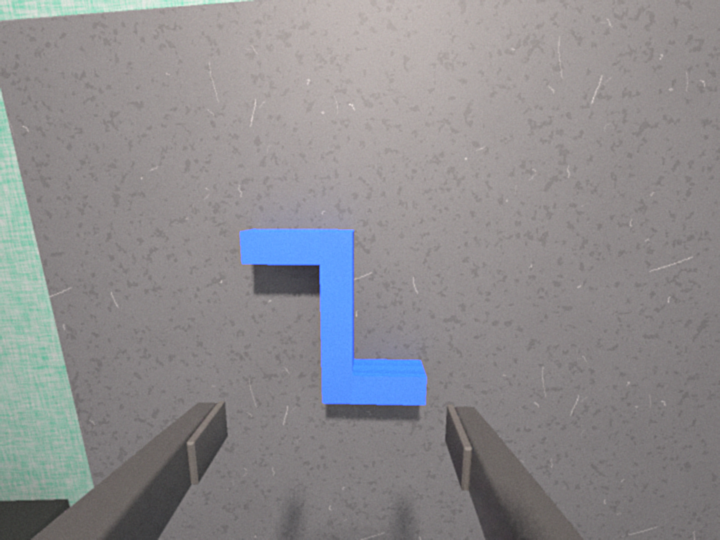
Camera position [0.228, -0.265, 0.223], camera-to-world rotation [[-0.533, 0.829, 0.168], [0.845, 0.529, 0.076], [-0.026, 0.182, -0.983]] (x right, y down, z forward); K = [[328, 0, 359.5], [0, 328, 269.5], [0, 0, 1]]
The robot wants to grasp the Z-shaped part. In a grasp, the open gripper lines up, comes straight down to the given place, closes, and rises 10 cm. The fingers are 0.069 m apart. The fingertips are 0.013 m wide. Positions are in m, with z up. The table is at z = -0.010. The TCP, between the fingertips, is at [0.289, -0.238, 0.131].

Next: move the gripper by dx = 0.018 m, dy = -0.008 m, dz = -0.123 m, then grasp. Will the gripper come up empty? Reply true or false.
false

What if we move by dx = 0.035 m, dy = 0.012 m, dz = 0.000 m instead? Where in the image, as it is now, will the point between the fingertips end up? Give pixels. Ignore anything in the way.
[312, 514]

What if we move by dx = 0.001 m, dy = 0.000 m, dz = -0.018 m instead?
[338, 392]

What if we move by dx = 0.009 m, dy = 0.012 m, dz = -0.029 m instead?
[356, 406]

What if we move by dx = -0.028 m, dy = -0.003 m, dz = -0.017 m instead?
[373, 325]

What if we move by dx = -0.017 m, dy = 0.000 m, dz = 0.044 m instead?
[362, 506]

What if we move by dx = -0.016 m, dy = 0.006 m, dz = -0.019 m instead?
[377, 363]

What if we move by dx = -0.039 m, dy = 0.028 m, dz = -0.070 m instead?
[436, 303]

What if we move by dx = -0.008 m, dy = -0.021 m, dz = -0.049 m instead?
[315, 315]
